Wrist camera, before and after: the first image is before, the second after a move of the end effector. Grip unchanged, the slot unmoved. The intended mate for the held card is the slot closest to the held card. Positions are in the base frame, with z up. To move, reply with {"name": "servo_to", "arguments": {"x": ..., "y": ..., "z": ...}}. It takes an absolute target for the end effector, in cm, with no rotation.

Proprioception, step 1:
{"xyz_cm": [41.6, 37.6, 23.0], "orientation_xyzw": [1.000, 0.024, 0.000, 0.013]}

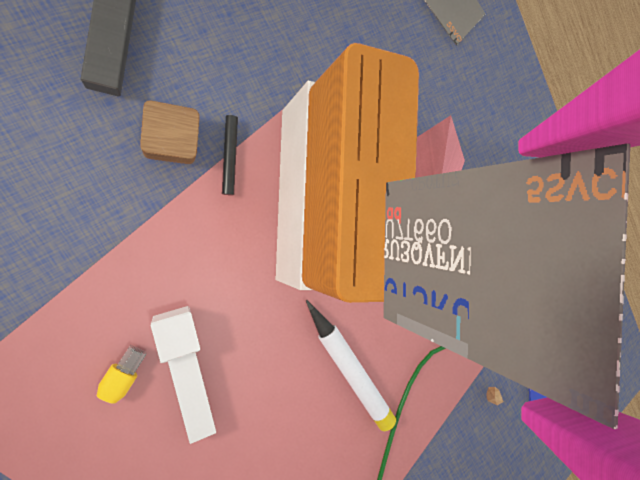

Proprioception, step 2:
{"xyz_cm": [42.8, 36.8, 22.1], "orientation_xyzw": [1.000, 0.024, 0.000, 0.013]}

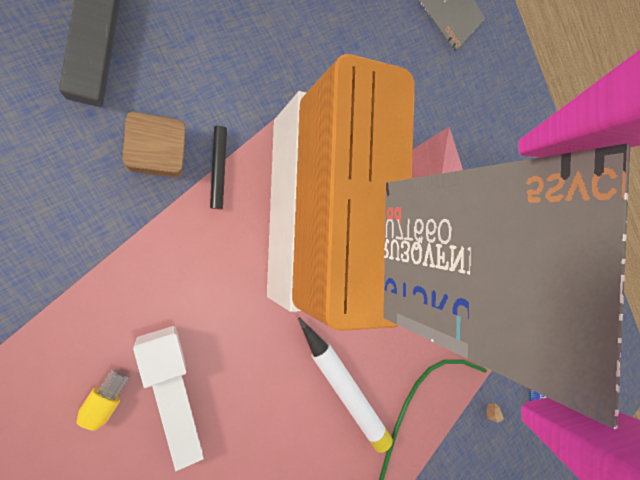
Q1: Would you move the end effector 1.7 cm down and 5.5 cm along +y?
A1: {"name": "servo_to", "arguments": {"x": 42.8, "y": 42.3, "z": 20.4}}
